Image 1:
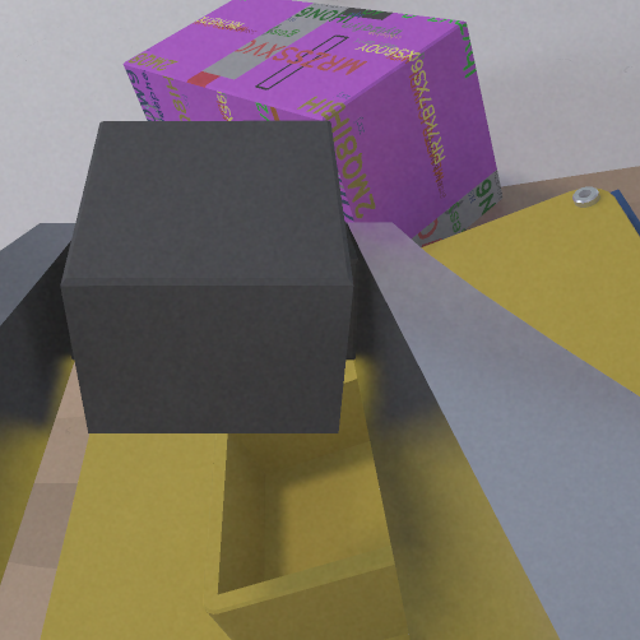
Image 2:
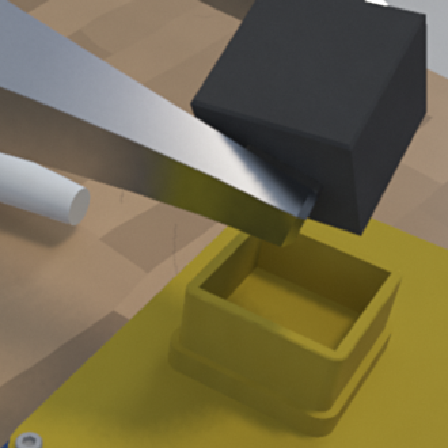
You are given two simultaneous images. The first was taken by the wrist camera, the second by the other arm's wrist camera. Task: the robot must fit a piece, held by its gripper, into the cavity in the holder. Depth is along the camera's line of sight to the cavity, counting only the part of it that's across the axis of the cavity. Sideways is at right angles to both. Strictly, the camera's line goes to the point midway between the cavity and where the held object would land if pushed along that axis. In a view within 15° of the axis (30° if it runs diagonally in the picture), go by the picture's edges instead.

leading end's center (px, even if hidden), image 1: (216, 341)
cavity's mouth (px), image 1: (316, 470)
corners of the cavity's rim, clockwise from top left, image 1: (228, 423), (401, 363), (432, 533), (217, 594)
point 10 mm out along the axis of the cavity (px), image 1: (289, 431)
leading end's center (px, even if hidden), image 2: (322, 153)
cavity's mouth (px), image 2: (298, 279)
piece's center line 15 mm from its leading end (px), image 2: (315, 105)
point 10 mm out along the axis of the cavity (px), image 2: (306, 245)
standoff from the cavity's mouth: 32.9 mm
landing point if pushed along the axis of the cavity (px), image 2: (293, 275)
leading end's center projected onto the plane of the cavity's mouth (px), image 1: (312, 480)
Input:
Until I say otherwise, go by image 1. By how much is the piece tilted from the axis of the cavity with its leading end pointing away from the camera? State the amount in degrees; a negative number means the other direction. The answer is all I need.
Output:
19
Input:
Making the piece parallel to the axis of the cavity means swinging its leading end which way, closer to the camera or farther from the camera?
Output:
closer
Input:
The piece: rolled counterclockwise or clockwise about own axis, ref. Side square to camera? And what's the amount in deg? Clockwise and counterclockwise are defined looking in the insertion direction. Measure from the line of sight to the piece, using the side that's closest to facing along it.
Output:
3° clockwise
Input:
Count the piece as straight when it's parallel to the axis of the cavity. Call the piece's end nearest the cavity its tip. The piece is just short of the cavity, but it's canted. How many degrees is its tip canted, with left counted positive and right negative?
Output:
+21°
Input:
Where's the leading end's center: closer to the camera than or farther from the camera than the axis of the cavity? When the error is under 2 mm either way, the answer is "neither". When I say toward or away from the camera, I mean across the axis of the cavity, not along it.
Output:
neither
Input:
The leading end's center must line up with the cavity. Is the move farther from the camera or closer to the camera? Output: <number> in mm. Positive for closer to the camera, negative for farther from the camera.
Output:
-1.2
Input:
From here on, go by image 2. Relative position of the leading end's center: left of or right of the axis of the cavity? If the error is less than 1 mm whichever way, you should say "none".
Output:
left
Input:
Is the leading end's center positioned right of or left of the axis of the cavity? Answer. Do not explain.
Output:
left
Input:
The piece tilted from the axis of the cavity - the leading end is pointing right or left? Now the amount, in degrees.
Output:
14° right
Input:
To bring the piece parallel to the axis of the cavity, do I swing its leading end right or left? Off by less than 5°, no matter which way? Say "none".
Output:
left
